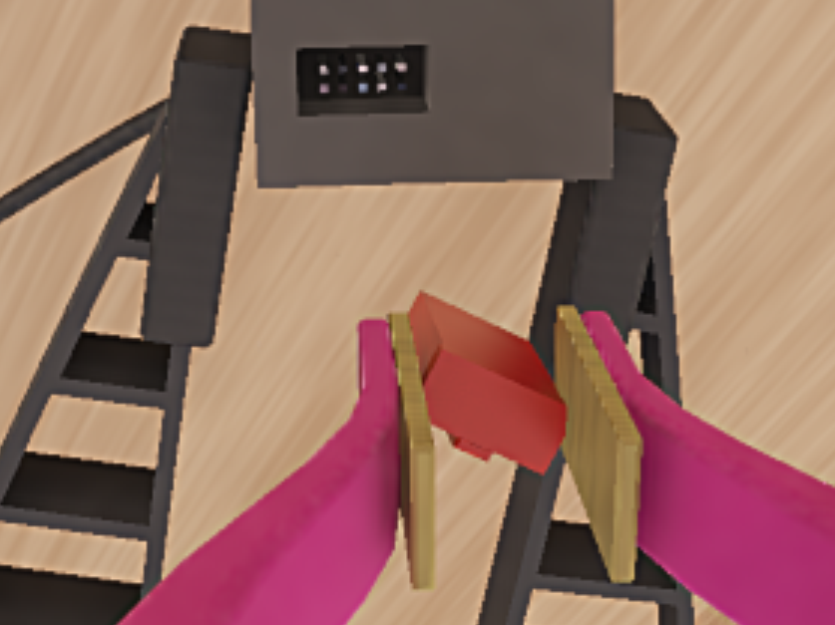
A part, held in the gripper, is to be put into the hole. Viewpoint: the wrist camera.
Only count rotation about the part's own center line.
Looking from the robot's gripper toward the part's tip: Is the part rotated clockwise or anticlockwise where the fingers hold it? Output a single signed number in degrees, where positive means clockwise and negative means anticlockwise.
27.9

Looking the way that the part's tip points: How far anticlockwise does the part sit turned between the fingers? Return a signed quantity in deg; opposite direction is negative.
-27.9
